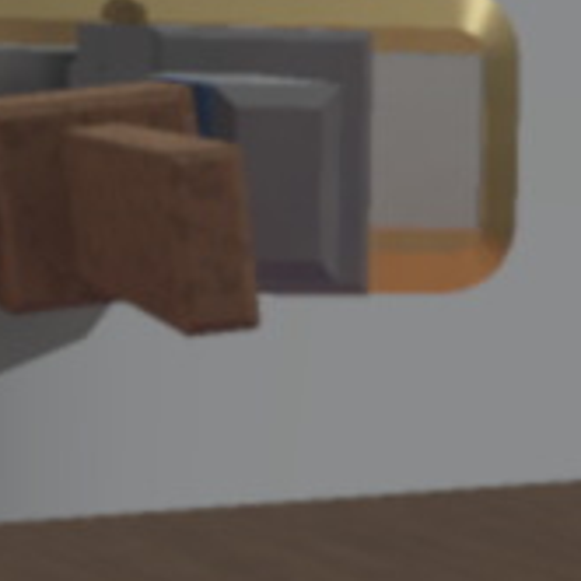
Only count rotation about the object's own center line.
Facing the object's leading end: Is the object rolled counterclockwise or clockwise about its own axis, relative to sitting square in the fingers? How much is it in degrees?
Counterclockwise, 7°
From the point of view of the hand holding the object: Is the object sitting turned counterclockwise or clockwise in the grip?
Clockwise
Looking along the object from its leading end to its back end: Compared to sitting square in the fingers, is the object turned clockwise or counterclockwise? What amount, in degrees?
Counterclockwise, 7°
